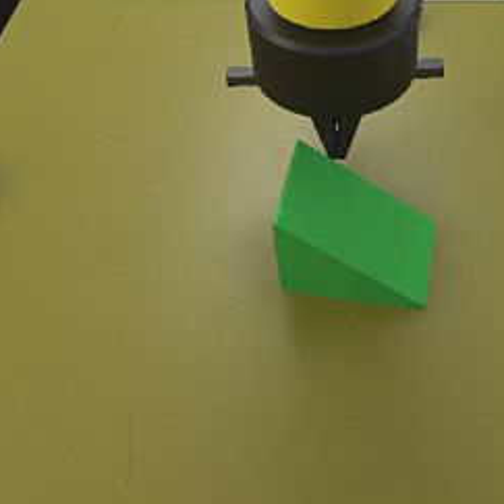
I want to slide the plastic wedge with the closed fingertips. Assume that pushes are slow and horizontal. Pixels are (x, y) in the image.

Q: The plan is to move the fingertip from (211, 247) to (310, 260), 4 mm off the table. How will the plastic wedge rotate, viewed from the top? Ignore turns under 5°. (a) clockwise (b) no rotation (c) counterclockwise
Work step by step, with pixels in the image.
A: In the image, it goes mostly right.
The center of mass is at (339, 232). Projected to the push's height, it's at (339, 249).
The push's line passes below the center of mass.
Pushing right, below the center of mass, turns it counterclockwise.
Answer: c
